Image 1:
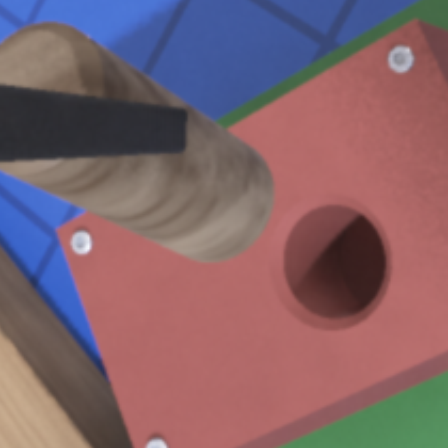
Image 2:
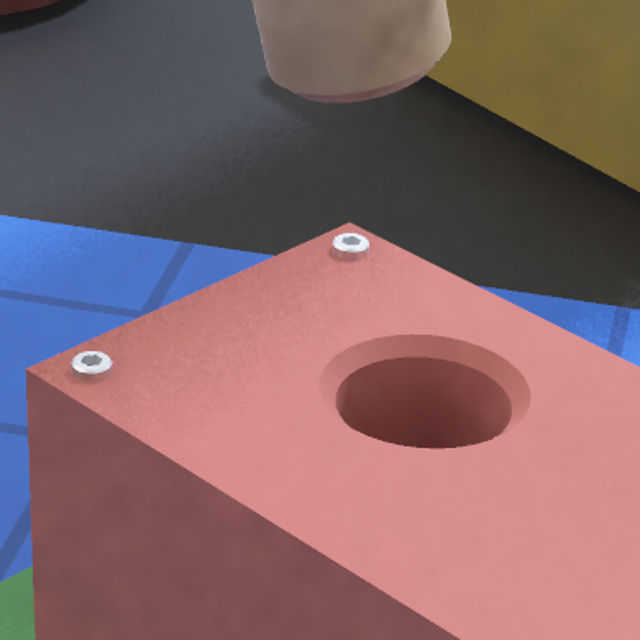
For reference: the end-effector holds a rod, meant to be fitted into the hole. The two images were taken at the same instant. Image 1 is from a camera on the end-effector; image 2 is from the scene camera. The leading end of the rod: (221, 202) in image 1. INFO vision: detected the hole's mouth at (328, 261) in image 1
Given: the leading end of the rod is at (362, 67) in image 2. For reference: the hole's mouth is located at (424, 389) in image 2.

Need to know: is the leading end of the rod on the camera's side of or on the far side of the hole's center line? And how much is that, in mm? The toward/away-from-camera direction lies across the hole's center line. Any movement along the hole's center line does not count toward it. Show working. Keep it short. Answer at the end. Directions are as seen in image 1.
Image 1: tip at (221, 202), hole at (328, 261)
Image 2: tip at (362, 67), hole at (424, 389)
Let g be the gap along the axis, d the offset away from image 1's camera, and s the offset downward in image 1
s ≈ -9.7 mm
In image 1 it looks 16.3 mm out along the axis: 0.43 g + 0.9 d + 0.04 s = 16.3
In image 2 it looks 33.6 mm out along the axis: 0.85 g - 0.48 d + 0.22 s = 33.6
Solving: g = 41.4 mm, d = -1.2 mm
Answer: camera's side, 1.2 mm
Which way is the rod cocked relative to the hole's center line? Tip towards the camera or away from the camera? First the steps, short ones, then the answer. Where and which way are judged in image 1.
Tip at (221, 202)
20 mm back along its center line: (160, 168)
If it were straight, that would be at (150, 199)
The difference has a component of 7.6 px towards the camera
At about 5.86 px/mm, that's 7.6 / 5.86 = 1.3 mm
Its back end leans asin(1.3 / 20) = 4° that way, so its tip points away from the camera
Answer: away
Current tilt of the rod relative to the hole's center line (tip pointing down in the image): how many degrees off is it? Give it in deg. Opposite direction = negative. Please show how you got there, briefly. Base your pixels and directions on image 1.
Tip at (221, 202)
20 mm back along its center line: (160, 168)
If it were straight, that would be at (150, 199)
The difference has a component of 30.8 px up in the image
At about 7.0 px/mm, that's 30.8 / 7.0 = 4.4 mm
Its back end leans asin(4.4 / 20) = 13° that way, so its tip points down in the image
Answer: 13
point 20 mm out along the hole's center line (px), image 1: (277, 263)
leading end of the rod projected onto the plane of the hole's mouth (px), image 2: (343, 395)
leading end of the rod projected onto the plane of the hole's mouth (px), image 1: (335, 208)
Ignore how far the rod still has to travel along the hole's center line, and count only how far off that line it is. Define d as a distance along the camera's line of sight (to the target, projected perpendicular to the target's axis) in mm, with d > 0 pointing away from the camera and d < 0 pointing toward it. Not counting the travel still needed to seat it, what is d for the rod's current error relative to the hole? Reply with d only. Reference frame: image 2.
-2.6
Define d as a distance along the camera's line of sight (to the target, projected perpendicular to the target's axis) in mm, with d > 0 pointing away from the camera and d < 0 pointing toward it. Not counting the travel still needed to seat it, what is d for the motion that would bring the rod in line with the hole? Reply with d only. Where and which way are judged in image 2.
2.6
